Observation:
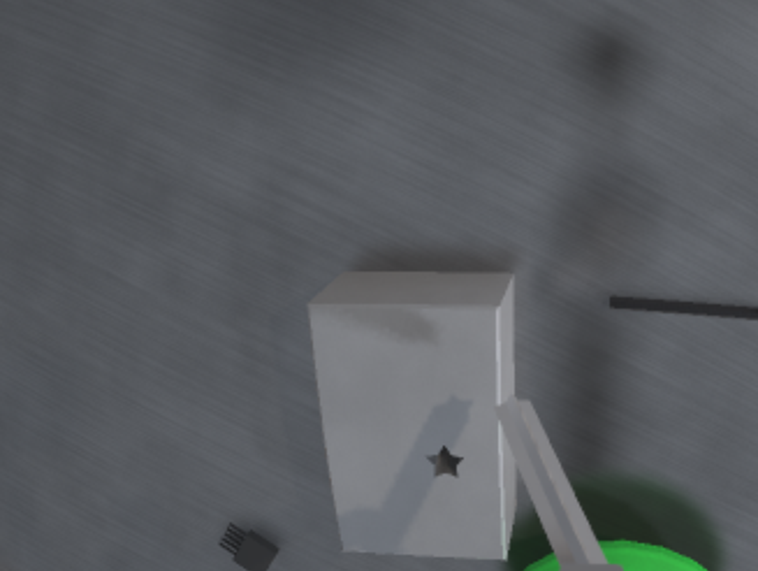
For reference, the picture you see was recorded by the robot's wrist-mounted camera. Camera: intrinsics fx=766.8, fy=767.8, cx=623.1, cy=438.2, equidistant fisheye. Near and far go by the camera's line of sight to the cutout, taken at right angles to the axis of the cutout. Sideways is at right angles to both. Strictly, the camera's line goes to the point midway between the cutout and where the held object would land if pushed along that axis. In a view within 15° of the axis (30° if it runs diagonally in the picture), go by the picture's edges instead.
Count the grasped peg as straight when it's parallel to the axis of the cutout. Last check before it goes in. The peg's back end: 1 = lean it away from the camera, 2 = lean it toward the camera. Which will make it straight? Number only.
2
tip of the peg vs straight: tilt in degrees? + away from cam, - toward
-7°
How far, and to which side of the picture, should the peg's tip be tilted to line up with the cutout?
25° to the right
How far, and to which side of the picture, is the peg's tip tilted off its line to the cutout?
25° to the left
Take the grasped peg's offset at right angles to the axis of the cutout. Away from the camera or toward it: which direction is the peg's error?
Toward the camera.
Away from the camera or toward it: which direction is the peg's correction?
Away from the camera.
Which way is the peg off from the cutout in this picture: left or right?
right
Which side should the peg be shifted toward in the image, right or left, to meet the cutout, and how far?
Left, 14 mm
